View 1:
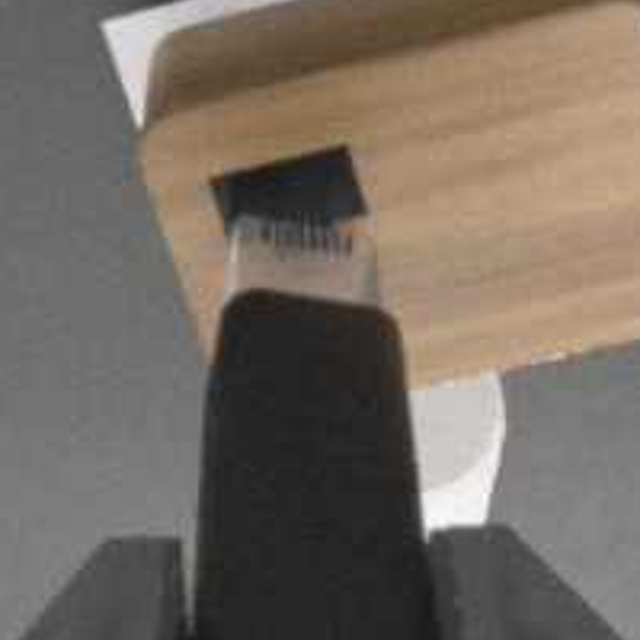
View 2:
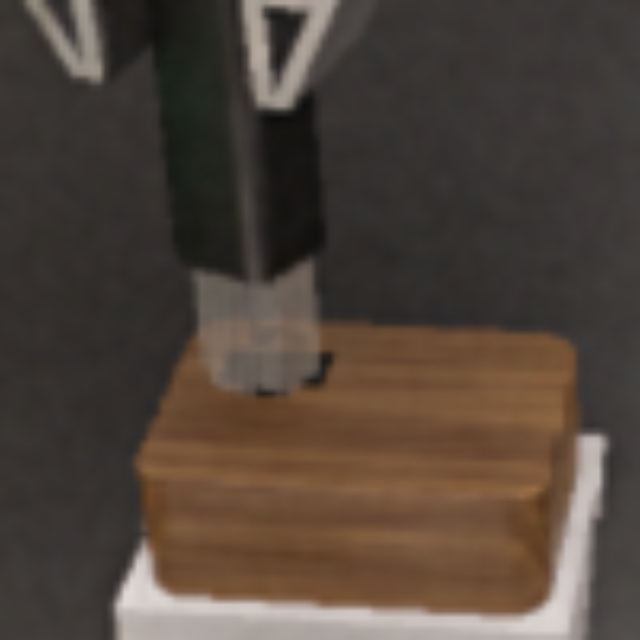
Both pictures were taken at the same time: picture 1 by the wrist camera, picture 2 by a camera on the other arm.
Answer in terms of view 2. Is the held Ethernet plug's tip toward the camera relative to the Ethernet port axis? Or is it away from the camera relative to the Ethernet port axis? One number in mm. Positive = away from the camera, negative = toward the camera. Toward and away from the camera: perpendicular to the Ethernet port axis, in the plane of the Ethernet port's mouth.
-4.3

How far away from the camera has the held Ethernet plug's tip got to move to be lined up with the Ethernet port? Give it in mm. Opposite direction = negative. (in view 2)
4.3

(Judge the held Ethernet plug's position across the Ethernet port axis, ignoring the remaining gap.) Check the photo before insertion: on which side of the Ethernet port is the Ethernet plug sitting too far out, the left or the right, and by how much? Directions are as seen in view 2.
The left, 1.6 mm

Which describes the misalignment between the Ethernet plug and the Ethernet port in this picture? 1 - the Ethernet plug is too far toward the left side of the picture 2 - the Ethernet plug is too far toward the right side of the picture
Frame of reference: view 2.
1

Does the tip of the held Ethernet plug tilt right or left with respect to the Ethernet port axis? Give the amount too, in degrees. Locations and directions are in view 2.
0.2 deg left

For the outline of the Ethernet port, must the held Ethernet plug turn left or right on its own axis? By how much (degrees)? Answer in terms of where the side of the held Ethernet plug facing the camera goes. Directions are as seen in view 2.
25.9 deg right

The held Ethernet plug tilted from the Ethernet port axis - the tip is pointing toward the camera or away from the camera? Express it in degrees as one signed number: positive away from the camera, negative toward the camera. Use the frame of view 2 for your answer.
-2.3

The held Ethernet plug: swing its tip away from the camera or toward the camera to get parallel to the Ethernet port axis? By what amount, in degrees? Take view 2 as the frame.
2.3 deg away

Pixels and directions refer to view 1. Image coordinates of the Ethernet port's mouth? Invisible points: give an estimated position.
(288, 196)

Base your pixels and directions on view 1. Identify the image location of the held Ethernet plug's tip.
(299, 258)

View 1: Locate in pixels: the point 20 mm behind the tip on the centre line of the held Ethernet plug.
(303, 404)

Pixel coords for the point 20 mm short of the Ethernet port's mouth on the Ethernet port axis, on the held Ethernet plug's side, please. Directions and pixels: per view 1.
(295, 341)

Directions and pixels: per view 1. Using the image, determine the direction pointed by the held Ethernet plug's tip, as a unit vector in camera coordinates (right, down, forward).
[0.03, -0.34, 0.94]

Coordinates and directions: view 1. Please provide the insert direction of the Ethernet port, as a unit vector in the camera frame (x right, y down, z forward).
[0.01, -0.37, 0.93]

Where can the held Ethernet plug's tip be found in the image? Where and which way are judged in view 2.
(262, 370)

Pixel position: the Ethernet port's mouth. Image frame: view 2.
(276, 367)

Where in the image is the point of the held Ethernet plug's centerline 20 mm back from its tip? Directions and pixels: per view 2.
(247, 212)

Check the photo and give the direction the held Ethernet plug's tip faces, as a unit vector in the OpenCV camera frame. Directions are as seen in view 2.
[0.01, 0.88, 0.48]

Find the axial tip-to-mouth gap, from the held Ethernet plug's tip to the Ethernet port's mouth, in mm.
2.5

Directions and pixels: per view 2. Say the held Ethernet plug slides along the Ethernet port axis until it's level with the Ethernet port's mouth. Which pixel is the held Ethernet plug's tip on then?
(264, 389)

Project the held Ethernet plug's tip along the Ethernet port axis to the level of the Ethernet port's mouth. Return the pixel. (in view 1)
(298, 241)

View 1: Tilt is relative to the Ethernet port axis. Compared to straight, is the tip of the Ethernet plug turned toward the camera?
No

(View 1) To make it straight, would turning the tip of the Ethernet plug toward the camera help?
Yes

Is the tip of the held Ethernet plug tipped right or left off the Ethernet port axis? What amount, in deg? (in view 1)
0.9 deg right

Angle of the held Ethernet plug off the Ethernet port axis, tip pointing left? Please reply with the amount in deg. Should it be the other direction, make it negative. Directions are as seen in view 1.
-0.9
